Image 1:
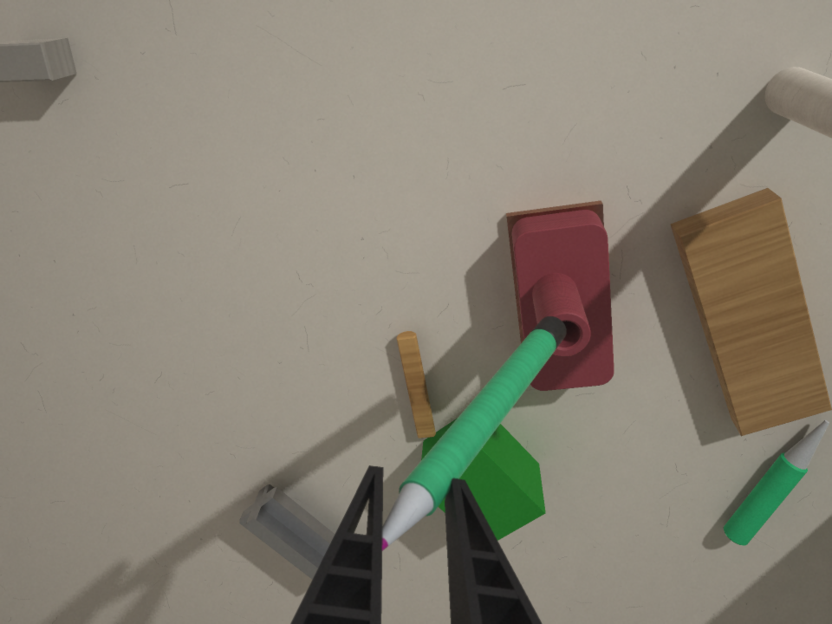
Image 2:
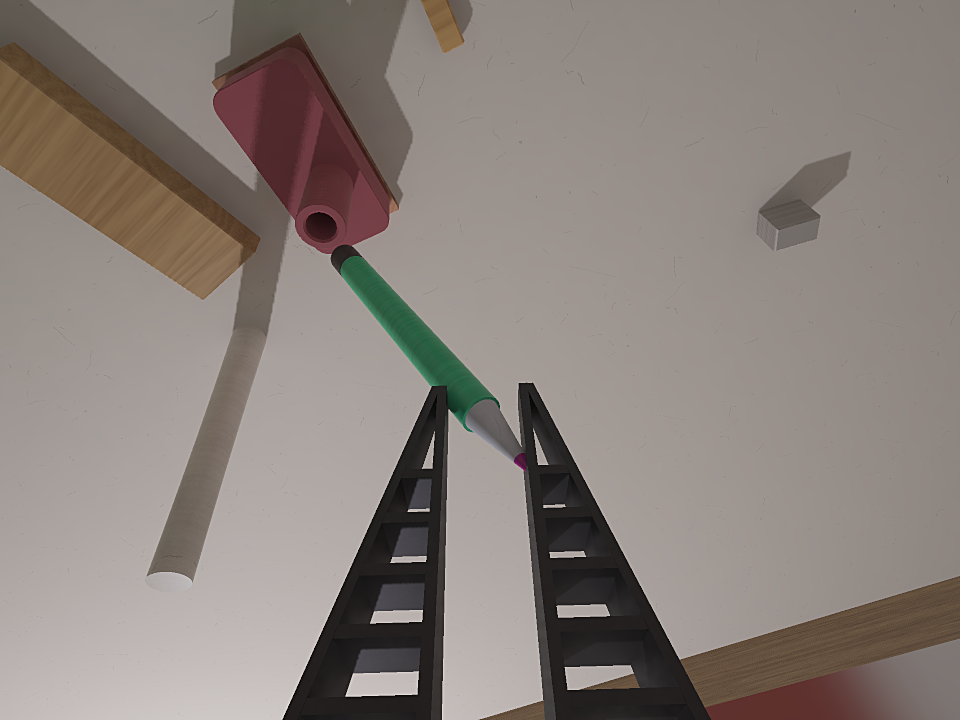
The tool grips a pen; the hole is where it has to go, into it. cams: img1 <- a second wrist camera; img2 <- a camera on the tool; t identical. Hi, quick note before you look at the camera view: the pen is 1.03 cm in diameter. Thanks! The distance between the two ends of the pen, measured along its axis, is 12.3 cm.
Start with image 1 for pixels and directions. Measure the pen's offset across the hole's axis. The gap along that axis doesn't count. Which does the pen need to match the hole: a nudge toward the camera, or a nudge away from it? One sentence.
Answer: It needs a nudge away from the camera.

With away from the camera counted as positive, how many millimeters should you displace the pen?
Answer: 9.9 mm

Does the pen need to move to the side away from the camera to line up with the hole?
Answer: Yes

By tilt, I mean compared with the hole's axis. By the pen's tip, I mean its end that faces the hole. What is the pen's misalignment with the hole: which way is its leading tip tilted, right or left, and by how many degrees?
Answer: Right, 23 degrees

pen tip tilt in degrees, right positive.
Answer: 23

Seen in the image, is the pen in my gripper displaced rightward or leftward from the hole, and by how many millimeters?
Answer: Leftward, 3.6 mm

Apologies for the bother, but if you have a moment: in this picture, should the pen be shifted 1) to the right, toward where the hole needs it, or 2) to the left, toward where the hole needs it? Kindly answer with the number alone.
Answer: 1

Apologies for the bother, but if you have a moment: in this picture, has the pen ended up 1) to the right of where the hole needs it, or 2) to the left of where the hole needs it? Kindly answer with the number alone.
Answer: 2

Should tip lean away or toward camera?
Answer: toward

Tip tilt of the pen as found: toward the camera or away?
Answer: As found, the tip is tilted 8° away from the camera.

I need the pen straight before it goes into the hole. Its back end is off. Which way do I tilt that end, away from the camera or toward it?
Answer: Away from the camera.
